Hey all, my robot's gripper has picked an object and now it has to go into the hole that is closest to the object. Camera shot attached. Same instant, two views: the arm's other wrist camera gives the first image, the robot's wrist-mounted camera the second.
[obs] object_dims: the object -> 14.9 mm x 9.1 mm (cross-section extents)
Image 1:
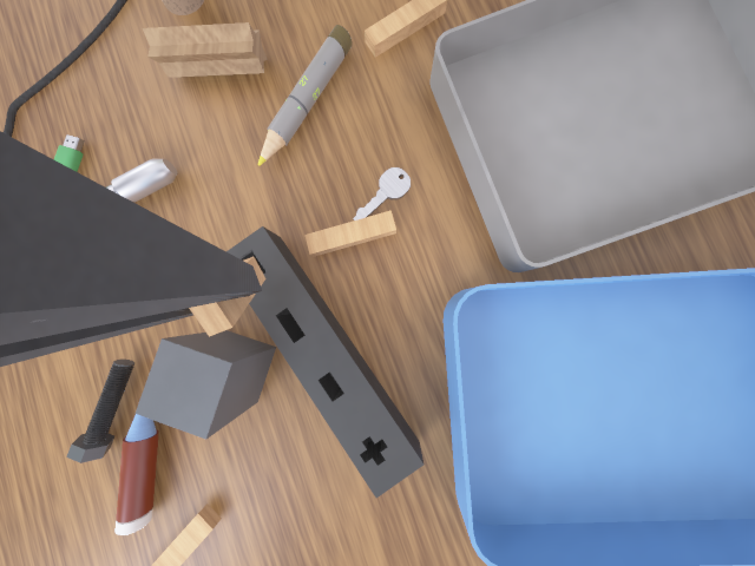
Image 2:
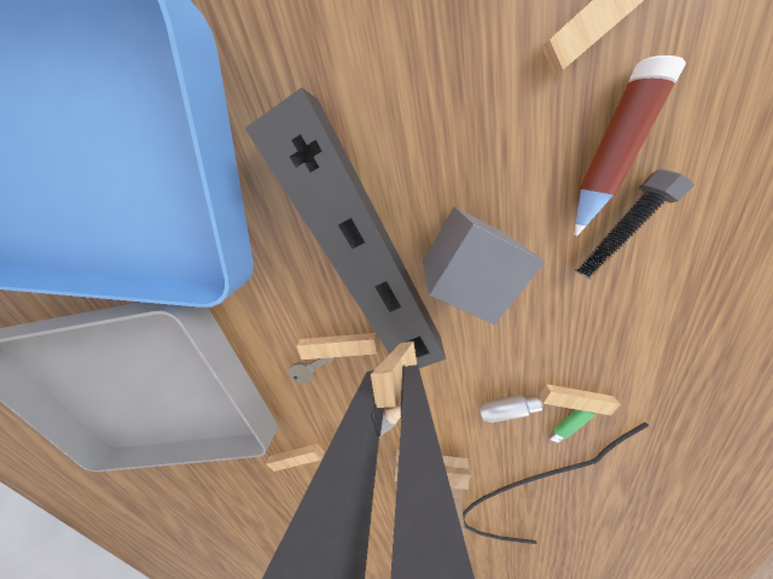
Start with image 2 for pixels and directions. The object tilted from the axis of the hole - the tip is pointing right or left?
Right

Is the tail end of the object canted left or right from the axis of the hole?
Left

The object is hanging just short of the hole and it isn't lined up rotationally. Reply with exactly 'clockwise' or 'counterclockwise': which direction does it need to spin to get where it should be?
counterclockwise

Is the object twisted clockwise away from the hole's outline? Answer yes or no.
Yes

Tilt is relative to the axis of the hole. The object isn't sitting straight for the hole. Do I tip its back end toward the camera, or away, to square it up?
Away

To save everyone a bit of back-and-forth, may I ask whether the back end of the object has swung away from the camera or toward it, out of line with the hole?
Toward

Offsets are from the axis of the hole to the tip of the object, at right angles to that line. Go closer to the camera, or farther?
Farther.

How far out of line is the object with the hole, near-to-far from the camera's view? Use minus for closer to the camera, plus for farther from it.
-6.0 mm
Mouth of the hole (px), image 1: [251, 266]
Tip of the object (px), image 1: [252, 270]
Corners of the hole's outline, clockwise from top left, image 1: [237, 260], [251, 251], [265, 272], [251, 282]
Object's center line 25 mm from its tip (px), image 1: [240, 283]
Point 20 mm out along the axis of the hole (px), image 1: [232, 261]
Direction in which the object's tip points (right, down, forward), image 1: [-0.21, -0.32, 0.92]
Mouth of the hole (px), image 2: [417, 348]
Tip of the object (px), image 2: [408, 353]
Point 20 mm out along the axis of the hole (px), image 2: [419, 367]
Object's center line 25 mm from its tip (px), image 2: [401, 364]
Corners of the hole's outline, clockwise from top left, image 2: [405, 342], [419, 336], [429, 354], [415, 359]
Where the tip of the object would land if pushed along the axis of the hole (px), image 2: [408, 341]
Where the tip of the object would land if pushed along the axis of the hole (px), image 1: [262, 273]

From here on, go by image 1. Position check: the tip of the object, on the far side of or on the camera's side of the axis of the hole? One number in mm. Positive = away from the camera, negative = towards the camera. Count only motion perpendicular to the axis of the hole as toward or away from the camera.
-8.7

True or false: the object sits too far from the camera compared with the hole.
False

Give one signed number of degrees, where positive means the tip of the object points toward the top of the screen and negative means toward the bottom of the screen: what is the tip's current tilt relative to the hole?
18
